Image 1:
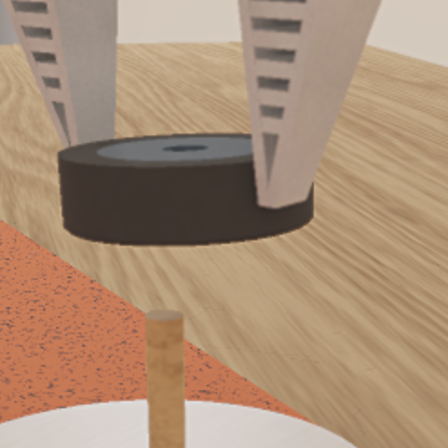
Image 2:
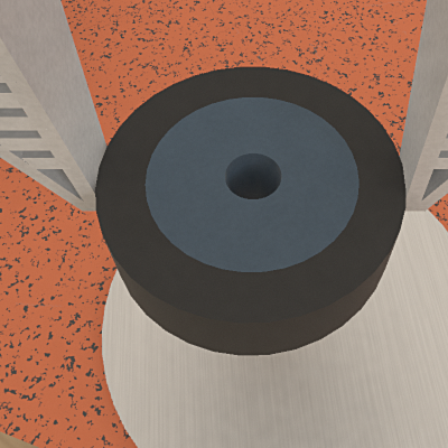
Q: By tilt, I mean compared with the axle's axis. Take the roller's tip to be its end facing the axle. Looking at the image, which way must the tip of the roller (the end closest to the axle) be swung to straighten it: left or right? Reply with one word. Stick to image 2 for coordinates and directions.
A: right

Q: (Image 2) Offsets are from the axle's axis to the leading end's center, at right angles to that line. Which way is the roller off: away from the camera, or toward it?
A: toward

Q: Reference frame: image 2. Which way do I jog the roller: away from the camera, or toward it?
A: away

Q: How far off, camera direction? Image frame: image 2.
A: 7.0 mm too close to the camera.

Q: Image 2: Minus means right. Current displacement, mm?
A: 0.9 mm

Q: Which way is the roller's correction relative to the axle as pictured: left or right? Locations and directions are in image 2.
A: Right
